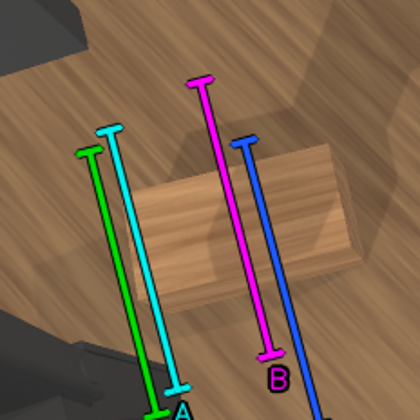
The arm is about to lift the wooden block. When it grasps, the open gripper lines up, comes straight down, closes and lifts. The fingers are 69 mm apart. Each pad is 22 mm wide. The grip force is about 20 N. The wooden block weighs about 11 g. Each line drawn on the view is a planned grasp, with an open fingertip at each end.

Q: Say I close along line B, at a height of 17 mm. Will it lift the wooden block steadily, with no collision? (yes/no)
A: no
